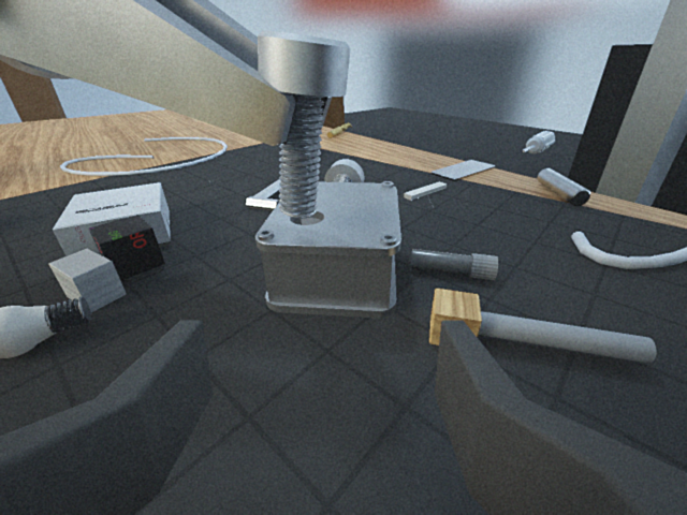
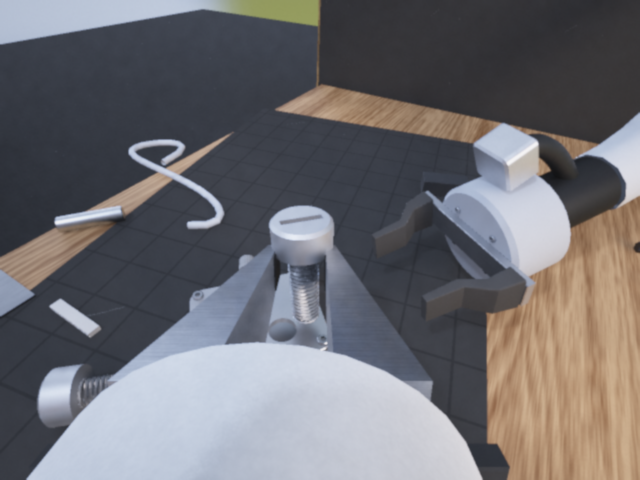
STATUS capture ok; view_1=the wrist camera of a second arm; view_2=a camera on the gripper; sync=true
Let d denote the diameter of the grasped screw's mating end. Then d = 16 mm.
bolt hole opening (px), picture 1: (307, 217)
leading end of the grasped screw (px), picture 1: (298, 209)

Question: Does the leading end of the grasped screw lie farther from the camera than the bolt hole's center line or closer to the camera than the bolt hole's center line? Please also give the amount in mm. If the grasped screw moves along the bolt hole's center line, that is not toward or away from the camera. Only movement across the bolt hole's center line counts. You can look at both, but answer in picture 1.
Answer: closer, 13 mm

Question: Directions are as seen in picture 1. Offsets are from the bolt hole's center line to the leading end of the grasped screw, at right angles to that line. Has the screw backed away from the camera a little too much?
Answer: No
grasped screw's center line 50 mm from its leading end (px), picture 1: (303, 79)

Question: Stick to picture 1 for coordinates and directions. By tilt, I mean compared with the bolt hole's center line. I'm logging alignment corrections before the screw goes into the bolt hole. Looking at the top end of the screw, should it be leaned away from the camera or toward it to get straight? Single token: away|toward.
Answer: away

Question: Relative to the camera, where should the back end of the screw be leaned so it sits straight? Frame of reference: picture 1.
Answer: Away from the camera

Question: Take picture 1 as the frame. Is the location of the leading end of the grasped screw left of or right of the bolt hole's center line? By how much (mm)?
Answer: left, 4 mm

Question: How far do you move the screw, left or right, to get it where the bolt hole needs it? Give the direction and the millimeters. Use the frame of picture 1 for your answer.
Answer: 4 mm right
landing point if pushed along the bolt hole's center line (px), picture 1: (300, 230)
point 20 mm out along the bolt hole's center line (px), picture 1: (303, 176)

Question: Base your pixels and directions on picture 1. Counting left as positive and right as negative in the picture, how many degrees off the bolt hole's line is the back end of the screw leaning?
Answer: -7°

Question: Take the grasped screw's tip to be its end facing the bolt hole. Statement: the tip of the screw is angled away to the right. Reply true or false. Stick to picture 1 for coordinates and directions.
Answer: false
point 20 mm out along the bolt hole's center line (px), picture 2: (281, 307)
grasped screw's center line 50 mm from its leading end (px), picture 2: (302, 241)
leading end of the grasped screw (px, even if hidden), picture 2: (305, 314)
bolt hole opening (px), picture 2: (282, 329)
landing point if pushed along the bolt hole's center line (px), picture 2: (305, 324)

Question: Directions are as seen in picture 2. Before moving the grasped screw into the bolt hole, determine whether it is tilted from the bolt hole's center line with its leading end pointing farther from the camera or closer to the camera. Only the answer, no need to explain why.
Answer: closer

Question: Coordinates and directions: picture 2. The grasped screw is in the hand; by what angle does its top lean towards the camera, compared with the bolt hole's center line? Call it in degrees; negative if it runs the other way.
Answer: -7
